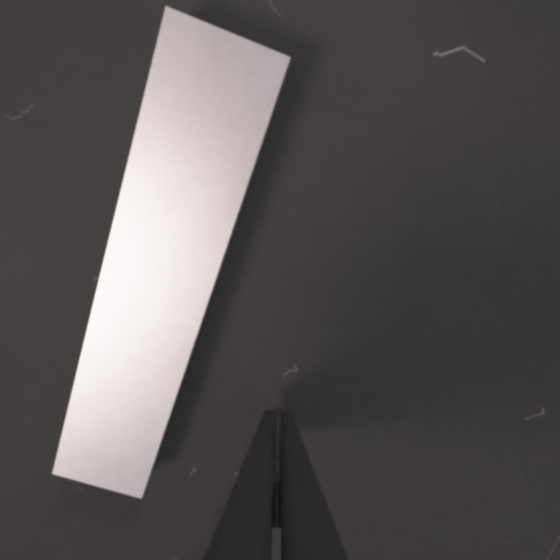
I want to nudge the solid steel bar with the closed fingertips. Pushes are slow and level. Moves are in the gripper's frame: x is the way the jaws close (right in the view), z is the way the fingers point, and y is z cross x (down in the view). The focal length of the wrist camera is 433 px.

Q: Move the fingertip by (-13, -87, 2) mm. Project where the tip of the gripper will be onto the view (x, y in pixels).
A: (229, 131)

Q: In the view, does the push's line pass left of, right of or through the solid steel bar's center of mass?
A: Right of it

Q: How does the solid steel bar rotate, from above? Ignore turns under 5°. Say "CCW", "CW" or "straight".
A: CCW
